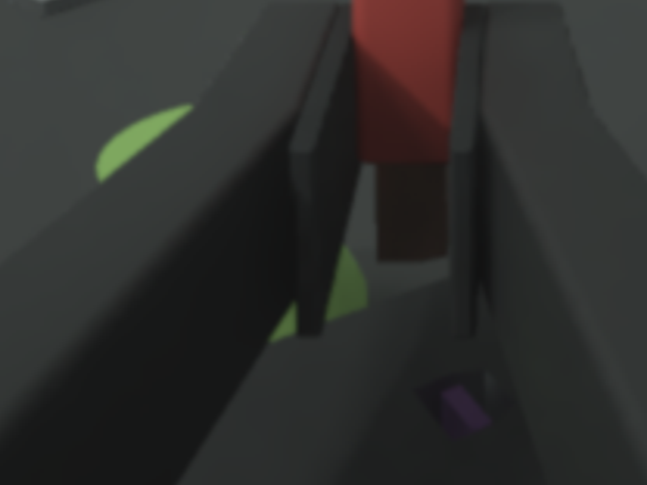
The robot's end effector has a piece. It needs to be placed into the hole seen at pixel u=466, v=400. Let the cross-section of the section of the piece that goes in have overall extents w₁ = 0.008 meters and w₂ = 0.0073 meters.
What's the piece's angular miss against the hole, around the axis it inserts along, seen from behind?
32 degrees clockwise
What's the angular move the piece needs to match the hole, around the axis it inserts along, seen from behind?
32 degrees counterclockwise
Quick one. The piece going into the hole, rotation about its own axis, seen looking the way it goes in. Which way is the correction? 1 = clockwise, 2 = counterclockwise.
2
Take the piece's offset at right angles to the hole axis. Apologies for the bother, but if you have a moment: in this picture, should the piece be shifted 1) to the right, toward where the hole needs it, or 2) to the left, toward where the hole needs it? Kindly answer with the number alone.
1
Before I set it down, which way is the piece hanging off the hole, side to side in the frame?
Left
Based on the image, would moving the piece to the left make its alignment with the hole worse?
Yes
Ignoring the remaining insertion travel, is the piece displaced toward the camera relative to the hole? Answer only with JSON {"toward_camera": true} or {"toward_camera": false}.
{"toward_camera": false}
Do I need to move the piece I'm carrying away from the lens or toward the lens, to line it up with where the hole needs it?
I need to move it toward the lens.
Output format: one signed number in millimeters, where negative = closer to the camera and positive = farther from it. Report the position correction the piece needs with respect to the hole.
-12
